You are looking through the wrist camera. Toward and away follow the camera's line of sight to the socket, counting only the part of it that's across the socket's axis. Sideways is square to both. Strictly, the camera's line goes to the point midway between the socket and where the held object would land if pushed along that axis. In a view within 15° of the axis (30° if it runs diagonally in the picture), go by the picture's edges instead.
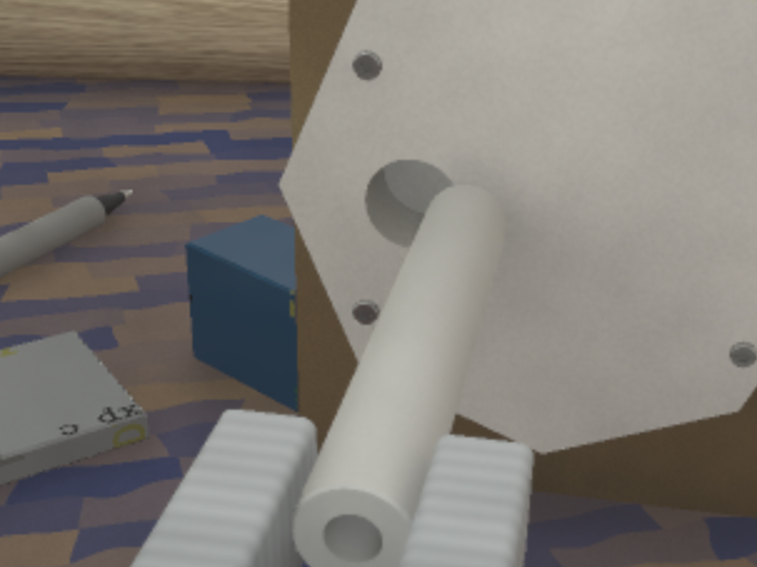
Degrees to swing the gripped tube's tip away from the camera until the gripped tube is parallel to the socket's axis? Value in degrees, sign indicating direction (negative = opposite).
-1
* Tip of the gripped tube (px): (466, 223)
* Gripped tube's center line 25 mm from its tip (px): (439, 297)
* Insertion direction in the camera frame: [0.11, -0.47, 0.88]
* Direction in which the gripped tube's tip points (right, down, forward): [0.10, -0.46, 0.88]
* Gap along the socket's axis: 3.5 mm
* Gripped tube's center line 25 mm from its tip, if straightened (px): (437, 299)
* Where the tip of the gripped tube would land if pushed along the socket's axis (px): (469, 213)
